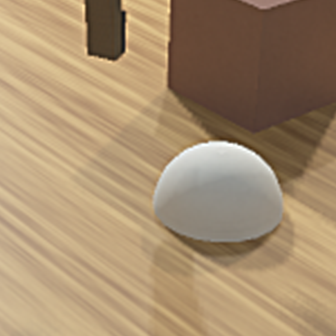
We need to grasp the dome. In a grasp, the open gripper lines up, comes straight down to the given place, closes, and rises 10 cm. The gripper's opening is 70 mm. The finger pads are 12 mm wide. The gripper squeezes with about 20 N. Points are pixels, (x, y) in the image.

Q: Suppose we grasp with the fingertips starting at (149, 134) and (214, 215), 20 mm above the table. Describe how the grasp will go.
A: It slips out as the fingers close.
